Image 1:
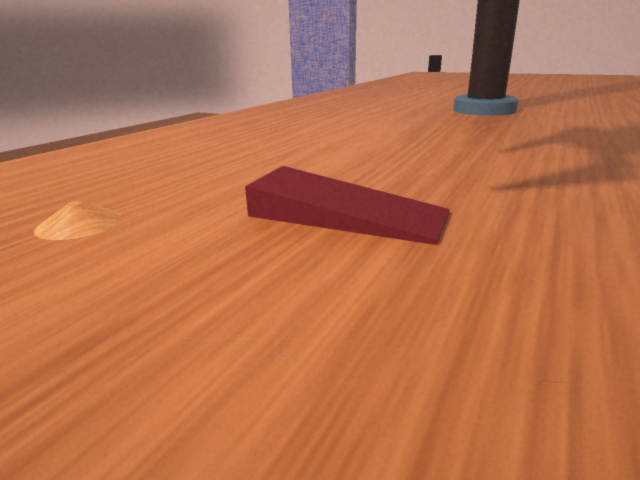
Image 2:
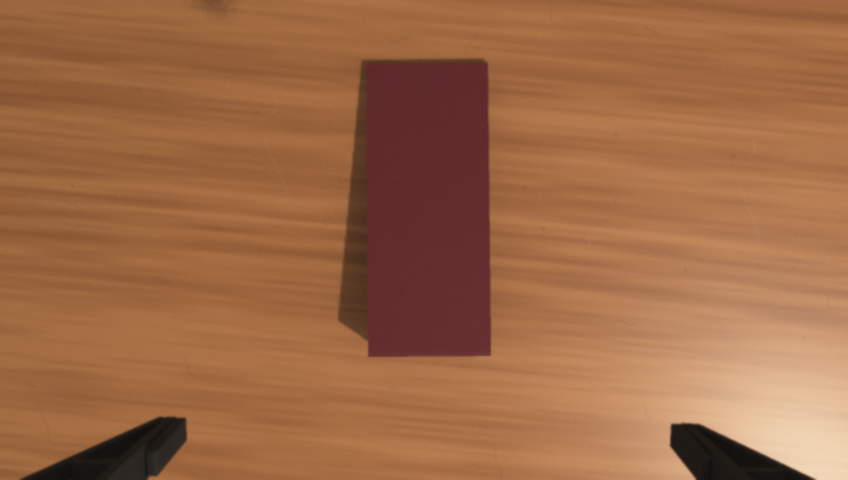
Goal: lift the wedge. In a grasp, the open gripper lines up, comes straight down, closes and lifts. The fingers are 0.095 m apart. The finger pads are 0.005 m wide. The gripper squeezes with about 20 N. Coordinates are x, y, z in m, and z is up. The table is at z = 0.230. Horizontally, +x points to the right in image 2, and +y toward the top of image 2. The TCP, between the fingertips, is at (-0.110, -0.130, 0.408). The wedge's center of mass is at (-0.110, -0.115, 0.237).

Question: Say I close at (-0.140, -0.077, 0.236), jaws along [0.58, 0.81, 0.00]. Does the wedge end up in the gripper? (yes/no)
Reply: no
